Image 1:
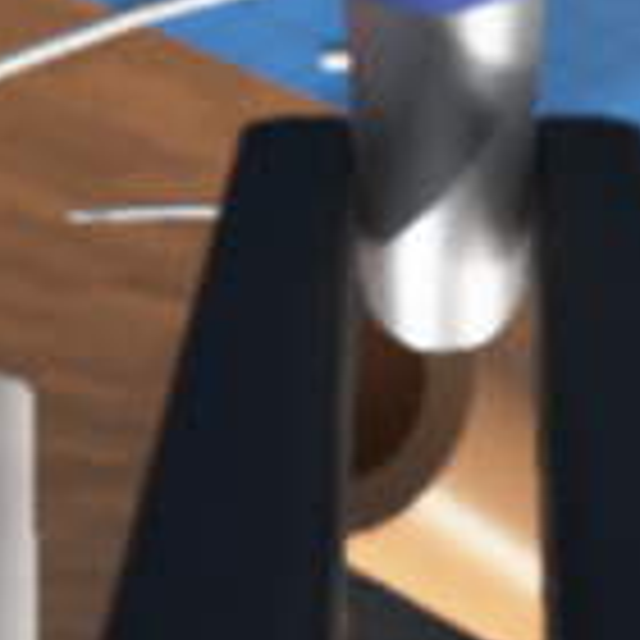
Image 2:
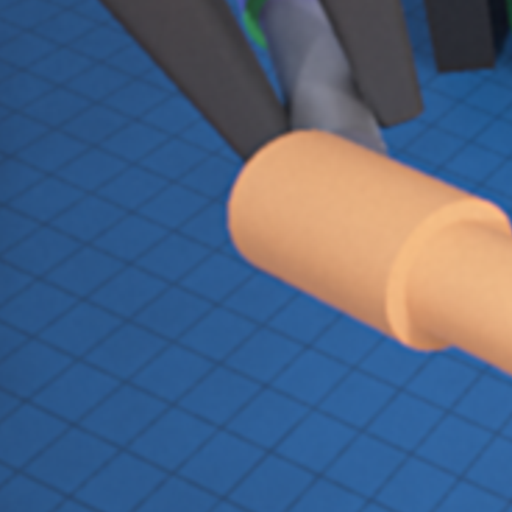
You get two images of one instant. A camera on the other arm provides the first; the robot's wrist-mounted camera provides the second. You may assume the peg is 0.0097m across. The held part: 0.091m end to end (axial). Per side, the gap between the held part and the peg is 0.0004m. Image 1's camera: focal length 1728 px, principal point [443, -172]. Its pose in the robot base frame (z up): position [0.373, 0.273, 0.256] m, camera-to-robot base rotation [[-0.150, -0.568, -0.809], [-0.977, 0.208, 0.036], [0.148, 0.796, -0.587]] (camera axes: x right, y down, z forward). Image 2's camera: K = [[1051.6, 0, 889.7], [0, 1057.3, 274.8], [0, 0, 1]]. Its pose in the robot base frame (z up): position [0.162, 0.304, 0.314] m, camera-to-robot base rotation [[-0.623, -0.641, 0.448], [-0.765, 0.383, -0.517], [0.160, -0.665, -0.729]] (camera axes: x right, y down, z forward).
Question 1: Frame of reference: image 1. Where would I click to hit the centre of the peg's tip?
[443, 272]

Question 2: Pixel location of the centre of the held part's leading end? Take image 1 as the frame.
[355, 398]

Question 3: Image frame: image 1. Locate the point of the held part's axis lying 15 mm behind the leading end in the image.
[473, 478]

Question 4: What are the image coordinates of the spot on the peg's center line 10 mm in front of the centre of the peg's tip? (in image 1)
[443, 344]

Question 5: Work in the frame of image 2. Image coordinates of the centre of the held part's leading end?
[300, 201]

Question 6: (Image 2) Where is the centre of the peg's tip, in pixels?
[346, 162]

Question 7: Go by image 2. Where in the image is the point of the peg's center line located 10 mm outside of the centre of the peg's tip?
[362, 210]

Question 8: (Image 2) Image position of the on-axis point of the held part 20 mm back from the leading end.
[424, 261]

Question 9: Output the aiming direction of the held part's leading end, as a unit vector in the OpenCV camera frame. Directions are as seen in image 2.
[-0.87, -0.35, 0.35]

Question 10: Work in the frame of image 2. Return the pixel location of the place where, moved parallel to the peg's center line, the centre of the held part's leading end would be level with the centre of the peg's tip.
[286, 154]

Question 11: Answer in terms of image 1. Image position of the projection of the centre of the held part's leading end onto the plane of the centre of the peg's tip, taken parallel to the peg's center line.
[349, 331]

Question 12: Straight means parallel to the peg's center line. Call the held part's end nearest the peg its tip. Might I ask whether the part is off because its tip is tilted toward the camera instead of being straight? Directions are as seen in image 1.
No

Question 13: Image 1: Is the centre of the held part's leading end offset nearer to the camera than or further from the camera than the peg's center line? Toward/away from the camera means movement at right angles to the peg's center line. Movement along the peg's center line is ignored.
nearer

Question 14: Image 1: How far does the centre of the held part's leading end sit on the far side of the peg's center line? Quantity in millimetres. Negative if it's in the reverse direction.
-3.5

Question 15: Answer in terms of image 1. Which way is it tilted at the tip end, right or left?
left

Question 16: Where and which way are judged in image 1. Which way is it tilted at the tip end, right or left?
left
